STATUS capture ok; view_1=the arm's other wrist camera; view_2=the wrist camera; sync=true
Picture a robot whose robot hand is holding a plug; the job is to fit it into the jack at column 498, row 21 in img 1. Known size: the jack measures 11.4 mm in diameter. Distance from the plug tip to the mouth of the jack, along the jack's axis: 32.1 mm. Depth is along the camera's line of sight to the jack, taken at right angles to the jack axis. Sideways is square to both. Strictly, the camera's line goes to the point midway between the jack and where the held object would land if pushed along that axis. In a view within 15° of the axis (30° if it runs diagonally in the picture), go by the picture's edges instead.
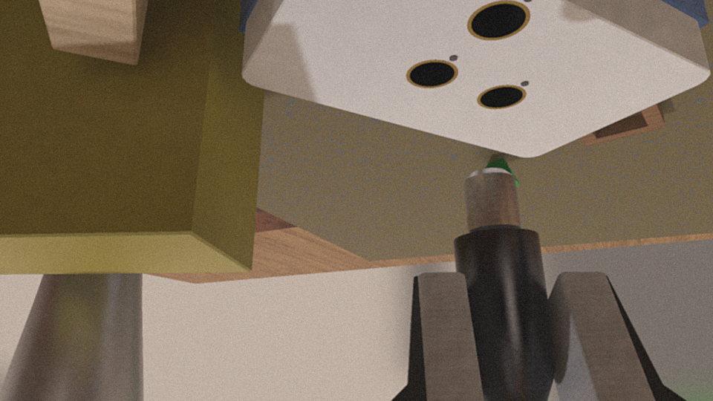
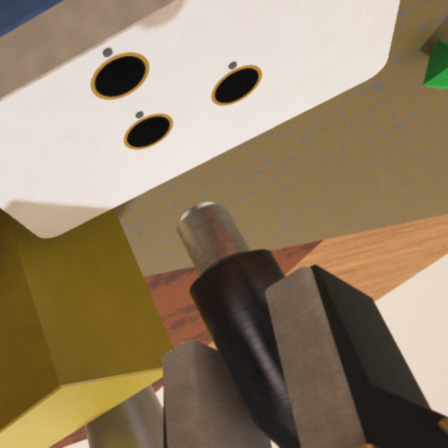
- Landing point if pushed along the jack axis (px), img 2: [138, 95]
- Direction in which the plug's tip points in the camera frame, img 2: [-0.35, -0.81, 0.47]
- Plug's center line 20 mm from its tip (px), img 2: [245, 302]
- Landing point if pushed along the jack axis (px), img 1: [477, 45]
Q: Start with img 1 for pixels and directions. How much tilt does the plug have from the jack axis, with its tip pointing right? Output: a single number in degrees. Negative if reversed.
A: -1
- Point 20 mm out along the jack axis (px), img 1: [506, 103]
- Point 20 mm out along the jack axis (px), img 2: [156, 150]
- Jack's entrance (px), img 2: [120, 77]
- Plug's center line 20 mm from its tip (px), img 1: [498, 268]
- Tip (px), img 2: [198, 213]
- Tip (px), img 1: [488, 174]
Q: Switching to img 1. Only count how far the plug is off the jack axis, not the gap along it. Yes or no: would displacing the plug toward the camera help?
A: Yes
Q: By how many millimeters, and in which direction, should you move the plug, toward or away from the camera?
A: 7.2 mm toward the camera
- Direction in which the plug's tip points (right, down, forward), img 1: [-0.02, -0.95, 0.32]
